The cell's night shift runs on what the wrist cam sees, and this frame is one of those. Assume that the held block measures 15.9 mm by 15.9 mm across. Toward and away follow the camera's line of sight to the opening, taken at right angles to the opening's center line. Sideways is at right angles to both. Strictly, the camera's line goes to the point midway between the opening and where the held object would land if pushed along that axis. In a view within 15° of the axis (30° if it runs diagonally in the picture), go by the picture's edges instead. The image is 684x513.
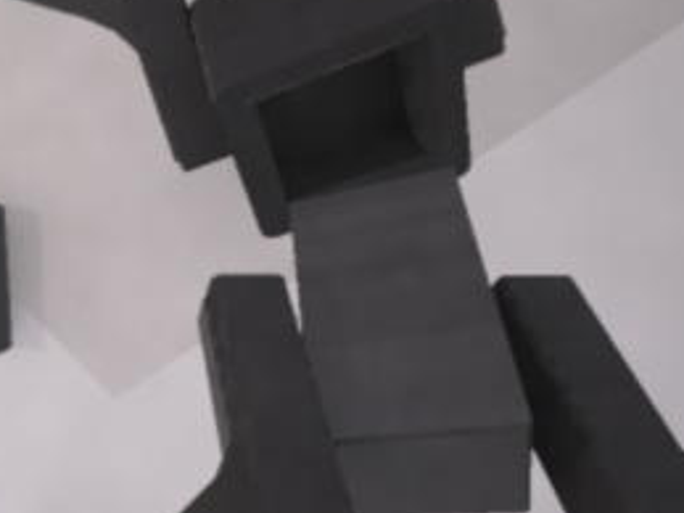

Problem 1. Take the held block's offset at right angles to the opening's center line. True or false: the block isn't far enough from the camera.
False
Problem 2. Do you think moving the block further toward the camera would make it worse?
No
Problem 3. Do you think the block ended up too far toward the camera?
No
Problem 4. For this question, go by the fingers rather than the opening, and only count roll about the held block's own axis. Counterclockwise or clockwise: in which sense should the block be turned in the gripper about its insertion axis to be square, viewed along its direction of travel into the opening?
Clockwise
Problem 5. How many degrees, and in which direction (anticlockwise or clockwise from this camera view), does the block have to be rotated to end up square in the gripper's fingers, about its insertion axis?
26°, clockwise
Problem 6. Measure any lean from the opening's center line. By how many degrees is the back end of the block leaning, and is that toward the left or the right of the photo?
8°, toward the left.
